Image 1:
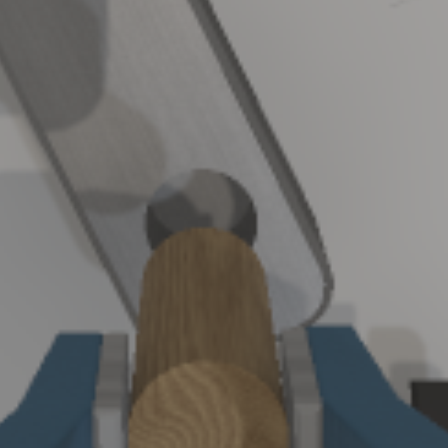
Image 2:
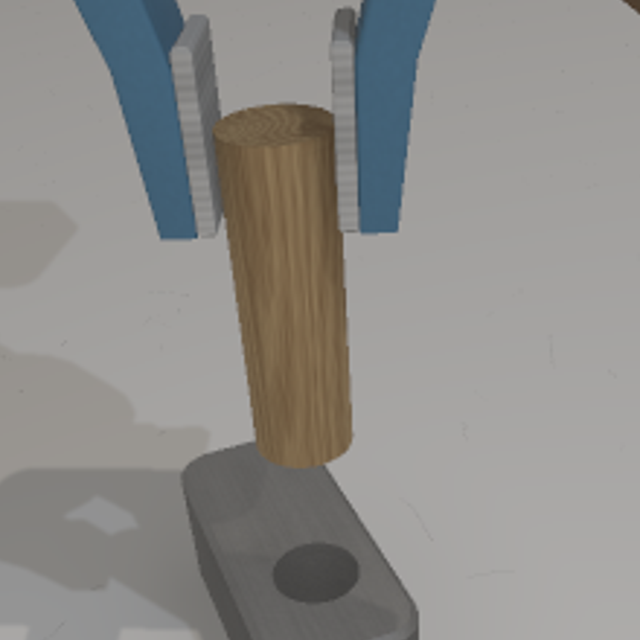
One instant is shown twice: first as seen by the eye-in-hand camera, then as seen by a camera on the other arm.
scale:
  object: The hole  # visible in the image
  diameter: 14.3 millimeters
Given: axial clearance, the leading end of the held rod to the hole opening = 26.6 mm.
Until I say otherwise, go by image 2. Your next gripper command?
It's lined up and straight, so slide it straight in.
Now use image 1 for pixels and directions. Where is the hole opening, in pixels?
(201, 223)
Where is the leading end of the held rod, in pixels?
(204, 287)
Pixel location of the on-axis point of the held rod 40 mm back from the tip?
(207, 426)
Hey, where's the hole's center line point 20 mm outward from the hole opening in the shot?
(203, 270)
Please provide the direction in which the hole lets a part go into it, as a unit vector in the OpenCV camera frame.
[0.06, -0.15, 0.99]
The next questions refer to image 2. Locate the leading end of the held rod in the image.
(304, 438)
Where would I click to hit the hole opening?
(316, 572)
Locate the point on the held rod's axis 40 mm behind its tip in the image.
(276, 148)
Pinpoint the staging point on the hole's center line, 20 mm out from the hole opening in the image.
(307, 474)
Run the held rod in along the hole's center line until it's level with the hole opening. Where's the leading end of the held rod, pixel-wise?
(316, 572)
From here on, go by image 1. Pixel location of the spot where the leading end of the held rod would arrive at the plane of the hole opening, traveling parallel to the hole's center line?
(201, 223)
